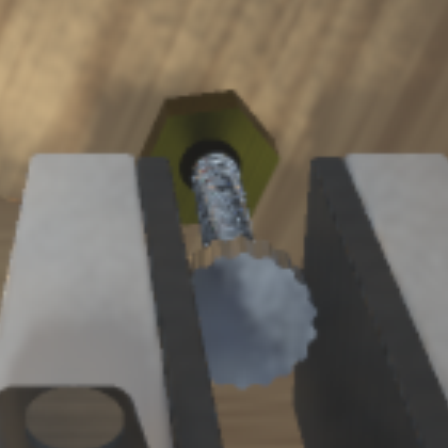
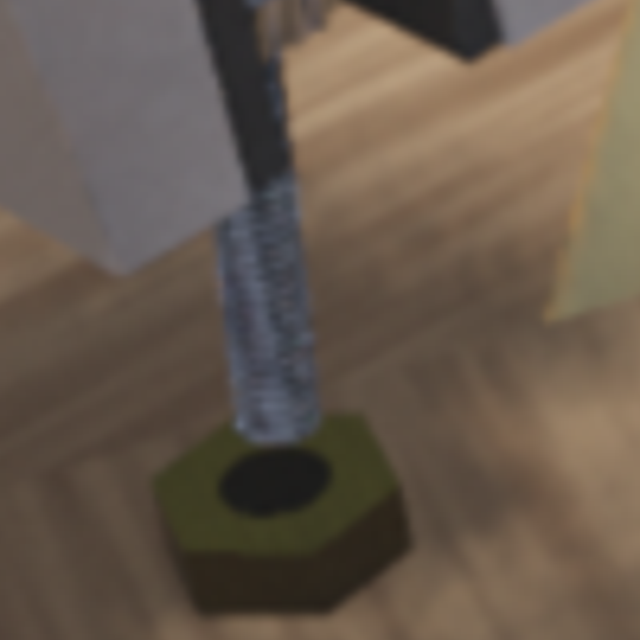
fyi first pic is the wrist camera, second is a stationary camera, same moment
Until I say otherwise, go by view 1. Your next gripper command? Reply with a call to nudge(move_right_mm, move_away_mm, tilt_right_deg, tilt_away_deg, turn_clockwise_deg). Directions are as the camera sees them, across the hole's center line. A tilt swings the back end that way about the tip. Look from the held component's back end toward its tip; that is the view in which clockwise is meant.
nudge(-0.3, 1.4, 1, 5, 0)
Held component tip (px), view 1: (215, 174)
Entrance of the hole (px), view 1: (210, 167)
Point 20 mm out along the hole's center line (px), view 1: (236, 285)
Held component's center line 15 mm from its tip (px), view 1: (229, 247)
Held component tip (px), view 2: (278, 420)
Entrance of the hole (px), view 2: (275, 481)
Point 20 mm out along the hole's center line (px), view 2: (200, 133)
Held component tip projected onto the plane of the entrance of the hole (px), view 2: (294, 493)
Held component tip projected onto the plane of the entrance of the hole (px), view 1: (210, 152)
